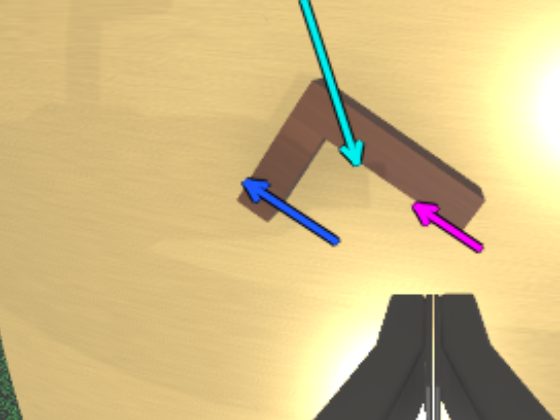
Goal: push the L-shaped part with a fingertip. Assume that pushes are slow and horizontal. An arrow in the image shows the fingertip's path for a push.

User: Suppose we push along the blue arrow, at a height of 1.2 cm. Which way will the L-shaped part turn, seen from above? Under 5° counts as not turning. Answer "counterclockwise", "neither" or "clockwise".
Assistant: clockwise

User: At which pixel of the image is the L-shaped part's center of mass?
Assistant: (352, 157)

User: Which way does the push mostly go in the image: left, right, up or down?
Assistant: left

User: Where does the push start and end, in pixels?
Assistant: From (335, 241) to (247, 183)
